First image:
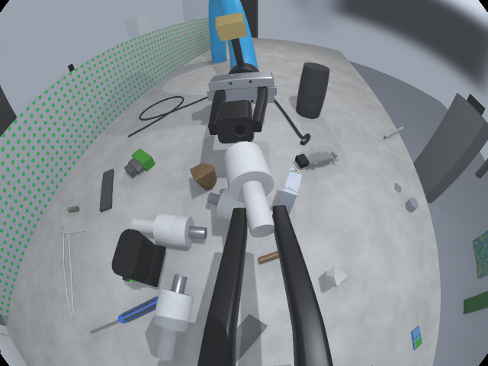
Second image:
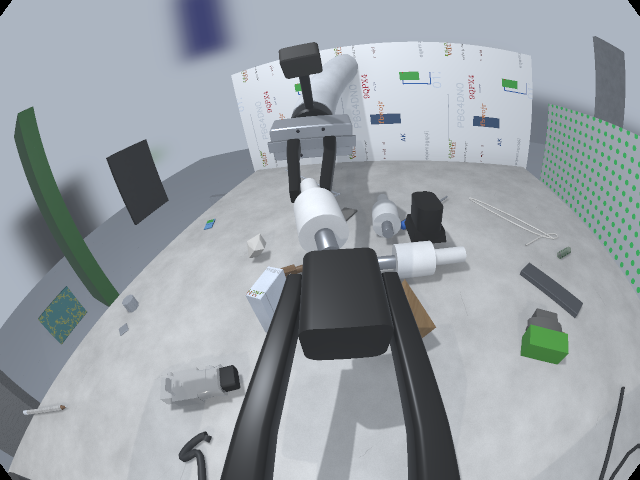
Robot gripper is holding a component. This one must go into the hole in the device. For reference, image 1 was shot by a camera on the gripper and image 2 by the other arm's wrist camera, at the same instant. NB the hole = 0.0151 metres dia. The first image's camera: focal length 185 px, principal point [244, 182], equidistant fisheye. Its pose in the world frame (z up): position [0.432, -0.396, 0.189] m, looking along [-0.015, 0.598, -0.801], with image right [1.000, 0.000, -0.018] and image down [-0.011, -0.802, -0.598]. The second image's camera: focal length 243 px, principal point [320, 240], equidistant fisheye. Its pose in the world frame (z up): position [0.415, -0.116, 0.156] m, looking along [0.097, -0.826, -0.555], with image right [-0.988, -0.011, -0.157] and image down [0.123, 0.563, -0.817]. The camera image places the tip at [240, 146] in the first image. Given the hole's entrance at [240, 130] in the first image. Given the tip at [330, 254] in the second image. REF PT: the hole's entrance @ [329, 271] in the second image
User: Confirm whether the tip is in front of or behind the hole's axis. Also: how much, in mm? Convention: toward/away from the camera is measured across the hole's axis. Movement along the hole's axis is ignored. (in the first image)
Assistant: 6.5 mm behind
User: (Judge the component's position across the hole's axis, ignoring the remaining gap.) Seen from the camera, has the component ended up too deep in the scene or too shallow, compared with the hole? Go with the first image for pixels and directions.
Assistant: Too deep
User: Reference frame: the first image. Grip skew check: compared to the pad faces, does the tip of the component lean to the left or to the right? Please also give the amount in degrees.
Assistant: 10 degrees left
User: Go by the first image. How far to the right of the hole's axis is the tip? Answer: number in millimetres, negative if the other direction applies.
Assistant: +0.3
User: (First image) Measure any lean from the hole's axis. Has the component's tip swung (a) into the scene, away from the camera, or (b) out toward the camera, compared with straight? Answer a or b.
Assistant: a
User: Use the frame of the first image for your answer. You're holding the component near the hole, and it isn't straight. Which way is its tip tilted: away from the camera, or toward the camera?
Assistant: away
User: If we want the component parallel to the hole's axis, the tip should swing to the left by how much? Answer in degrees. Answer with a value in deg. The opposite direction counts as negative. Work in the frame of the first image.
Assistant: -10
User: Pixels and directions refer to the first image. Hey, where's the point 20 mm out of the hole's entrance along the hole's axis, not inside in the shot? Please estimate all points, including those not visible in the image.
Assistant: [240, 140]
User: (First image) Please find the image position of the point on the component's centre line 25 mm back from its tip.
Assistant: [244, 160]
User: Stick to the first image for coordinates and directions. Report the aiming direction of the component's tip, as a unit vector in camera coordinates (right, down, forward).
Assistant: [-0.17, -0.71, 0.68]
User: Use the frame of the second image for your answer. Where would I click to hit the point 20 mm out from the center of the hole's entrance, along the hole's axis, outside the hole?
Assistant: [328, 249]
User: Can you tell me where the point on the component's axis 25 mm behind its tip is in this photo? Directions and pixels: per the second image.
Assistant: [323, 232]
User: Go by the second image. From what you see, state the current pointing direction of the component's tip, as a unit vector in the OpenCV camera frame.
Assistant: [0.18, 0.63, -0.76]
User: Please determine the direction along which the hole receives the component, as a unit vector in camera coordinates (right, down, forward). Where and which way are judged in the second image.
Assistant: [0.00, 0.64, -0.77]
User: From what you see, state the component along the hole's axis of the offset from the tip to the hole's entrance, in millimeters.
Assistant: 21.8
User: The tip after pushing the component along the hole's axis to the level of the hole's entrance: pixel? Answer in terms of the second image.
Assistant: [331, 278]
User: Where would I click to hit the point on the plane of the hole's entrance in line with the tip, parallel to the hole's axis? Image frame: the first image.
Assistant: [240, 135]
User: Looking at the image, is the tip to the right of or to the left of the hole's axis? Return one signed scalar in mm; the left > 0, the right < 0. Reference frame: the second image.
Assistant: -0.7
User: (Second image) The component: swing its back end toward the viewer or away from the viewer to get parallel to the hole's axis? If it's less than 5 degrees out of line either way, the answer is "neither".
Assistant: neither
